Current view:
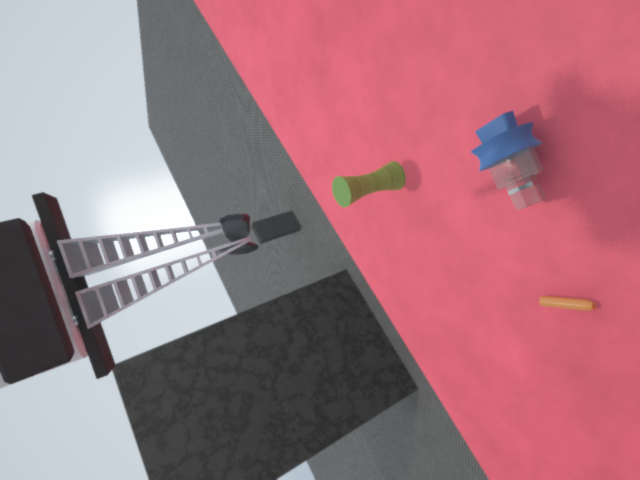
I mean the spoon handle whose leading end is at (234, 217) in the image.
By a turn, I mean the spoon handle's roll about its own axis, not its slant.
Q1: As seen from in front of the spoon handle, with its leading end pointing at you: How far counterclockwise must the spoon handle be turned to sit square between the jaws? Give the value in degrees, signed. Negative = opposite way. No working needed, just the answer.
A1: 14
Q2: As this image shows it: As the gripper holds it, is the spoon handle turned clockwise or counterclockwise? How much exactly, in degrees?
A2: Clockwise, 14°
